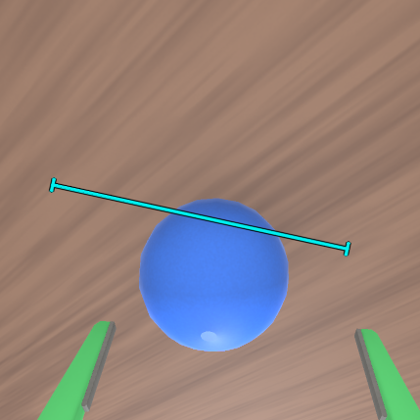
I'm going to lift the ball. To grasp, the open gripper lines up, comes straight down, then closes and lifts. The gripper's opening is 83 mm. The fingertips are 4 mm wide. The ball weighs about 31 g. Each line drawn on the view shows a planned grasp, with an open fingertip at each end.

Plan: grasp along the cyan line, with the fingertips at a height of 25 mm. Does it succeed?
No.
